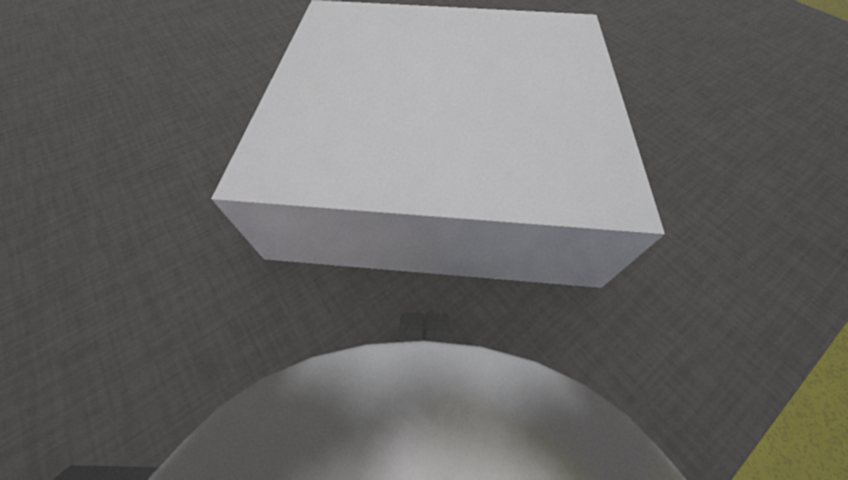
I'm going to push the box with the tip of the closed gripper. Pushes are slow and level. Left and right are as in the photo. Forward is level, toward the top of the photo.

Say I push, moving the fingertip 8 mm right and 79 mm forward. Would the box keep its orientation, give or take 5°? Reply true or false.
true

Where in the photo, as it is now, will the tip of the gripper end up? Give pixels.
(439, 171)
